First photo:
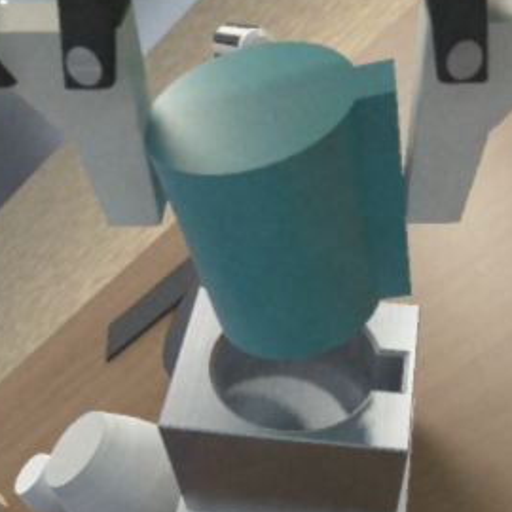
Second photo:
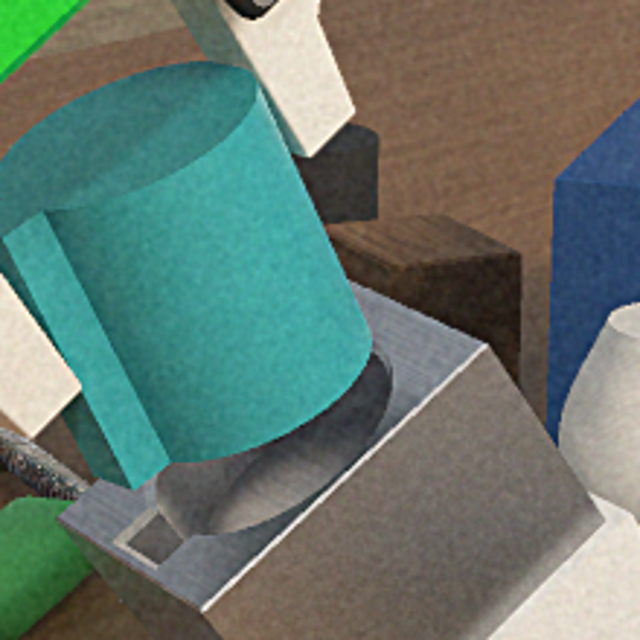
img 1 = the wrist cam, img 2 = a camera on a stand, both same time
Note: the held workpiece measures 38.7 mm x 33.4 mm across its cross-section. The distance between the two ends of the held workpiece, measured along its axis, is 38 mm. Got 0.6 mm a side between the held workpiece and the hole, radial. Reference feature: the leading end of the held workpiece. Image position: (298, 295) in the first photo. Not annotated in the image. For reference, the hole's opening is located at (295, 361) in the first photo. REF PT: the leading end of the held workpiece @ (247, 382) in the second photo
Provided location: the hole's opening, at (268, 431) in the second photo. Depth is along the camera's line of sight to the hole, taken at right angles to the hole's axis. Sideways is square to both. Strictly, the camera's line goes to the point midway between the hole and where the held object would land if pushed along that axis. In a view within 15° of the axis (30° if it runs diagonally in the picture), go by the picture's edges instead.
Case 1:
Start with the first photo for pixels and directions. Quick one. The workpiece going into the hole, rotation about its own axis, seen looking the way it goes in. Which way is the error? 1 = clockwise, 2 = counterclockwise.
2
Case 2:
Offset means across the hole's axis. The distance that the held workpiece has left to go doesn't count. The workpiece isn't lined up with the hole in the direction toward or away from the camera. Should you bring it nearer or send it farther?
Nearer
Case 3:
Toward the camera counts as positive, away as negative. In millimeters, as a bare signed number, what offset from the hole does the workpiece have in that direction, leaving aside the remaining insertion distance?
-6.5
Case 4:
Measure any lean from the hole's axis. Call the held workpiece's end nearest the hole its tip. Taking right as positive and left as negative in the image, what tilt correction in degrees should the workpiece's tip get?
-10°
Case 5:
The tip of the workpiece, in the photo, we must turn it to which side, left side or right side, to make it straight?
left
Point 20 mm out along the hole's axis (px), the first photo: (291, 286)
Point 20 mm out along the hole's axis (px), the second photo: (187, 323)
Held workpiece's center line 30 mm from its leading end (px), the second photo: (151, 185)
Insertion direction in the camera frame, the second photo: [0.36, 0.70, 0.62]
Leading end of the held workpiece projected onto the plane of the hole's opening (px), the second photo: (294, 445)
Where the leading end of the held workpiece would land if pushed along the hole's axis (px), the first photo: (300, 338)
